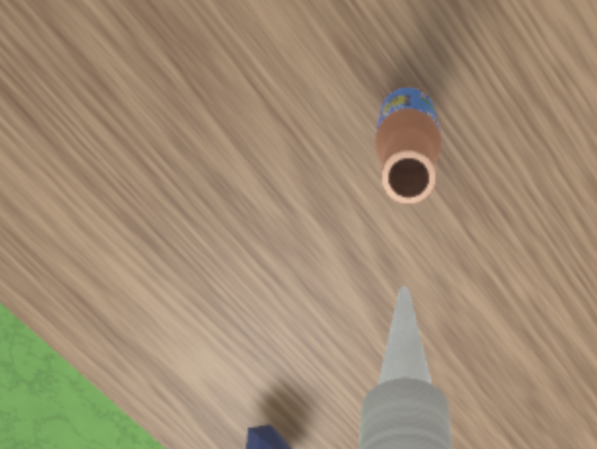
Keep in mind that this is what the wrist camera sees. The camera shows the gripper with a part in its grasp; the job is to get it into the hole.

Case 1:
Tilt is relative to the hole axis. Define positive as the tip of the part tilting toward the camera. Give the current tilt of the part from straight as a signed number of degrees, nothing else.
10
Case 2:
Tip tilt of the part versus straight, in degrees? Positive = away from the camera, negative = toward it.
-10°
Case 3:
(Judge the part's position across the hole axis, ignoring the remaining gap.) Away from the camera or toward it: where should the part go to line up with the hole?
Toward it
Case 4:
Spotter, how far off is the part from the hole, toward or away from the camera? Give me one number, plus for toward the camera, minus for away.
-3.3 mm
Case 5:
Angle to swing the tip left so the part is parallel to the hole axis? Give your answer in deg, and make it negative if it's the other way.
0
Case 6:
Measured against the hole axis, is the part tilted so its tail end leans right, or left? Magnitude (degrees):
0°
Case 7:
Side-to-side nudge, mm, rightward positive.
1.4 mm
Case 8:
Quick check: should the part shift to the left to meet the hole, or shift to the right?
It should shift to the right.
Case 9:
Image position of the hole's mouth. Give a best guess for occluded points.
(408, 178)
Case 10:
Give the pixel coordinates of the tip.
(404, 290)
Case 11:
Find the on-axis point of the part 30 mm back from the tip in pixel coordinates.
(405, 392)
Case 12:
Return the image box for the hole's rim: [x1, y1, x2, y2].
[388, 157, 429, 197]
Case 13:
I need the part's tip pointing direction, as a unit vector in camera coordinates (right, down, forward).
[-0.01, -0.55, 0.84]
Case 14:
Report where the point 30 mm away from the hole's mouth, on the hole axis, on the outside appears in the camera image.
(409, 208)
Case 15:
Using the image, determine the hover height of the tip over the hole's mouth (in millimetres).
74.2 mm
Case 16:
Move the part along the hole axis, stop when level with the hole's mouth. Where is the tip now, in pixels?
(404, 188)
